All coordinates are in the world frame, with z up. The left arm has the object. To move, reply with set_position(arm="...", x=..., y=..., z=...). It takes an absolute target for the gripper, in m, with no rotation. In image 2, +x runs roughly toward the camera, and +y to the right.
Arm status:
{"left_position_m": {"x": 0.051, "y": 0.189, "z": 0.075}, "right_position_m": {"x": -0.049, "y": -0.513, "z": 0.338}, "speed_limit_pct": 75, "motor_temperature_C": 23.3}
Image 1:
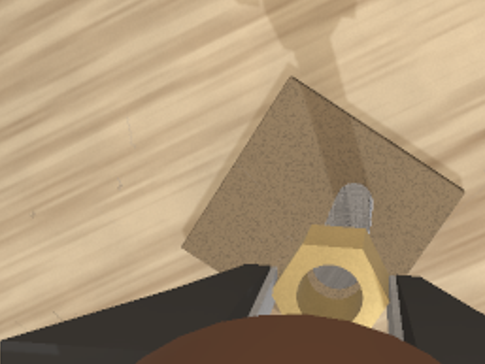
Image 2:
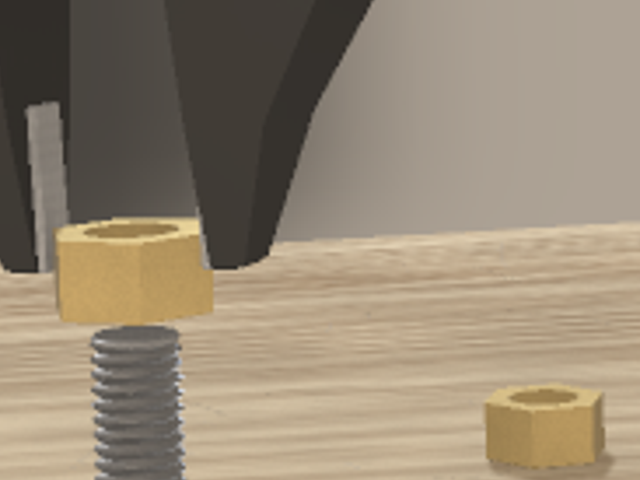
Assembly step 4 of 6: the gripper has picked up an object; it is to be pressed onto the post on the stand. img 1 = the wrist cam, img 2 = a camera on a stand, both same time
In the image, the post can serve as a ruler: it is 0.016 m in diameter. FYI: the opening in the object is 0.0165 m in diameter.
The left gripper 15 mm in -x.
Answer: set_position(arm="left", x=0.036, y=0.189, z=0.075)

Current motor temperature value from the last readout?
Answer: 23.3 C
